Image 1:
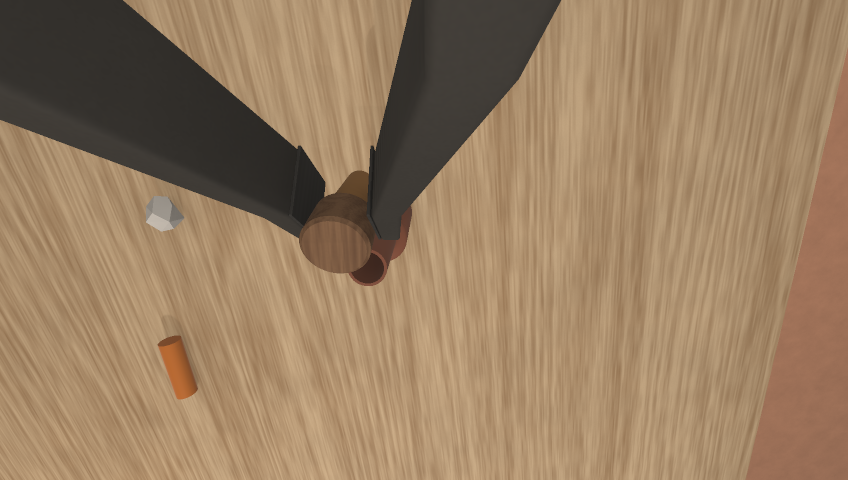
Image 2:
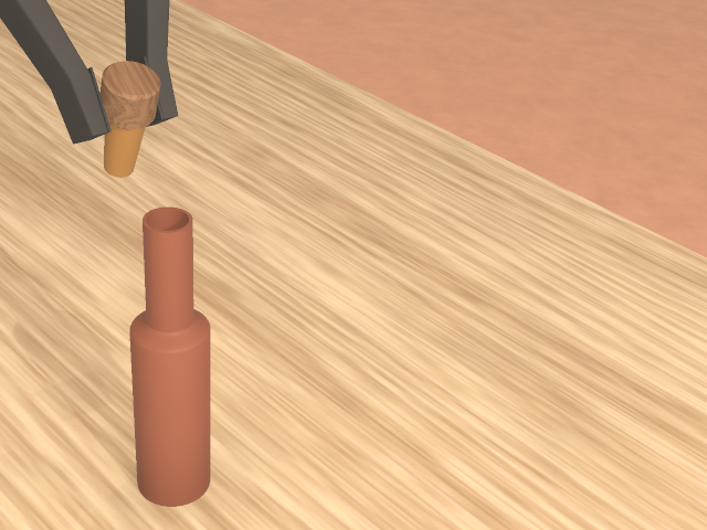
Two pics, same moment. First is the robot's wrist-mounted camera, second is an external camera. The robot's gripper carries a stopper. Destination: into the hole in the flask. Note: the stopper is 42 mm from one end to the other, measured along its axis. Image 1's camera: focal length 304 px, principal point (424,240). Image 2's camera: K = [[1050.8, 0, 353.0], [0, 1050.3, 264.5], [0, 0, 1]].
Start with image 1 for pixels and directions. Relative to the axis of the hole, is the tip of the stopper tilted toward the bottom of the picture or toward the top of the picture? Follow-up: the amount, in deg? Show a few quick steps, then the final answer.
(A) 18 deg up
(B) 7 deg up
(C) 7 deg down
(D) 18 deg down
Tip at (360,183)
30 mm back along its center line: (344,224)
If it were straight, that would be at (340,194)
The difference has a component of 31.6 px toward the bottom of the picture
At about 3.31 px/mm, that's 31.6 / 3.31 = 9.5 mm
Its back end leans asin(9.5 / 30) = 18° that way, so its tip points toward the top of the picture
=> A
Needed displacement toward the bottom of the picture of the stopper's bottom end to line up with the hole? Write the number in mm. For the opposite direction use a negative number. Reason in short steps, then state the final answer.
Tip at (360,183), hole at (367,267)
Gap along the axis ≈ 3.5 mm
Pushed straight in, it lands at (362,182)
Its miss has a component of 85.0 px toward the top of the picture
Scale that way ≈ 2.35 px/mm
Offset = 85.0 / 2.35 = 36.2 mm
=> 36.2
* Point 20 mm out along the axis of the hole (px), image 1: (357,287)
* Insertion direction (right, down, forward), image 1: [0.00, -0.28, 0.96]
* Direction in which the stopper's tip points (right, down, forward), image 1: [0.00, -0.57, 0.82]
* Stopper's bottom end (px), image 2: (118,166)
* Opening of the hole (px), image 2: (167,219)
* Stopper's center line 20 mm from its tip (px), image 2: (124,126)
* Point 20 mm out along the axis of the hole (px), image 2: (166,168)
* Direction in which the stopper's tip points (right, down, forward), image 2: [-0.27, 0.64, 0.72]
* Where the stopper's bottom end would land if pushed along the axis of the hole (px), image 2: (119,175)
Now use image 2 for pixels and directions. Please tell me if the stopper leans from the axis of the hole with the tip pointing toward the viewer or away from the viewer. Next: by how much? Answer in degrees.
17 deg away
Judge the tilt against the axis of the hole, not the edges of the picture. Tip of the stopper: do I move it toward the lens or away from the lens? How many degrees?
Toward the lens, 17°
